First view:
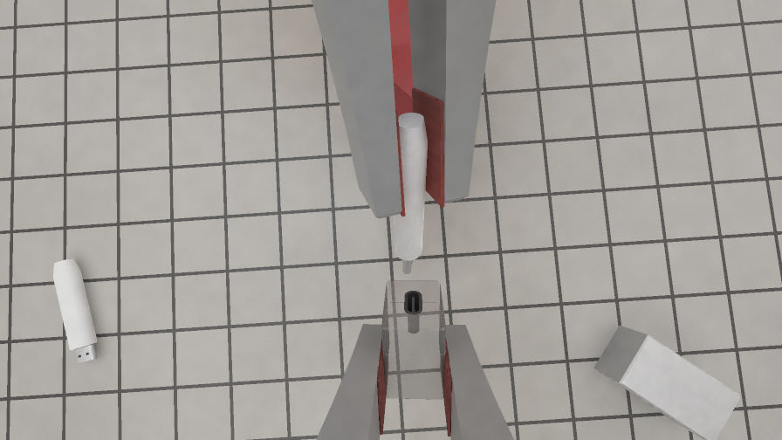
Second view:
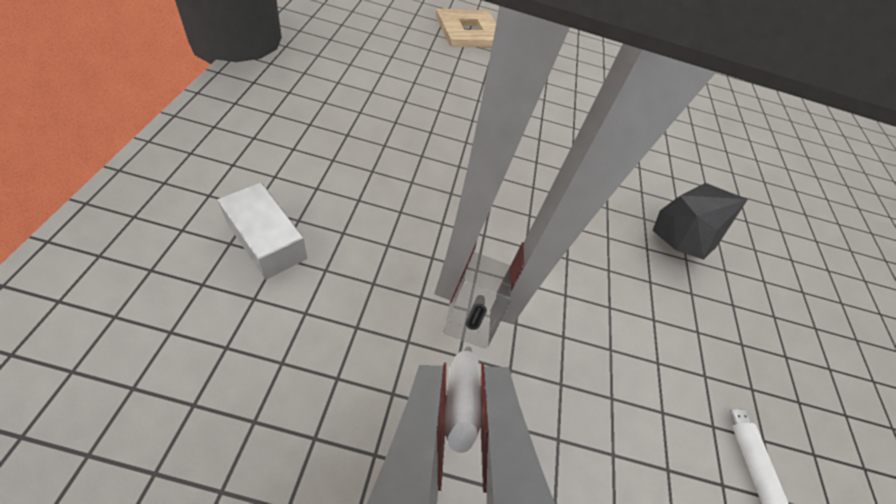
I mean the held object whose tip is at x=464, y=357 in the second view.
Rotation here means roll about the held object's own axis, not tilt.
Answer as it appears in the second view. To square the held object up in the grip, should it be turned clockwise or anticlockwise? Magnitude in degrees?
anticlockwise, 29 deg
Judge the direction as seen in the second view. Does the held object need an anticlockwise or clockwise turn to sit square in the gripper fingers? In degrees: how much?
anticlockwise, 29 deg
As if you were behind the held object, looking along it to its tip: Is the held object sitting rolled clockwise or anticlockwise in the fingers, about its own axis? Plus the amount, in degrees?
clockwise, 29 deg
